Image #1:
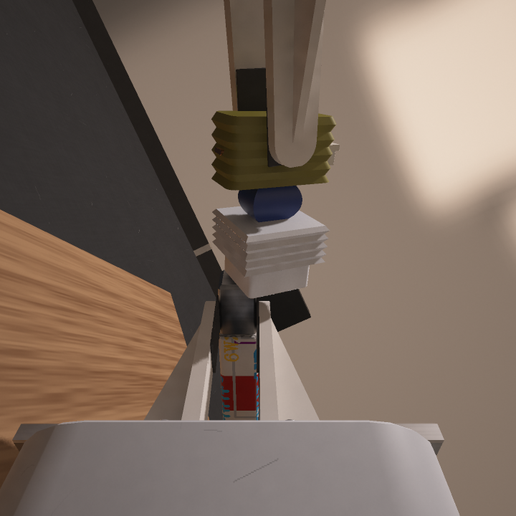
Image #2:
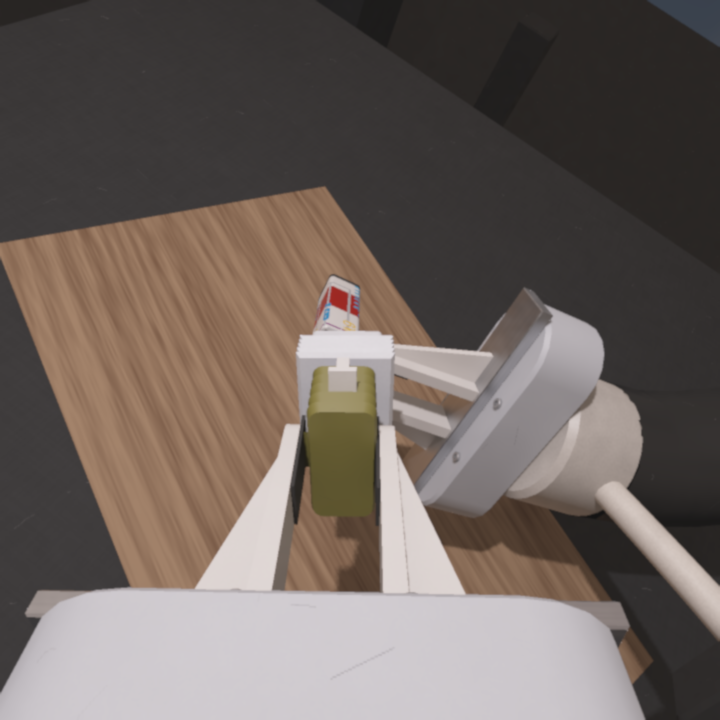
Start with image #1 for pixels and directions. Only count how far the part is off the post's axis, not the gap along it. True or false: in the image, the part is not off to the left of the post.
True
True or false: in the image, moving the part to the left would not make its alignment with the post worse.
True
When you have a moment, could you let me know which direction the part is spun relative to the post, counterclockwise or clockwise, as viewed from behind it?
Counterclockwise
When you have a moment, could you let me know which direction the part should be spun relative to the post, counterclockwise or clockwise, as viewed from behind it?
Clockwise
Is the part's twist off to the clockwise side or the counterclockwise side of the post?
counterclockwise
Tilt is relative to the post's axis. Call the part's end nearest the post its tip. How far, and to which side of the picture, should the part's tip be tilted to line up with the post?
3° to the right
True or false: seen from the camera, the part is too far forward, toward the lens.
True
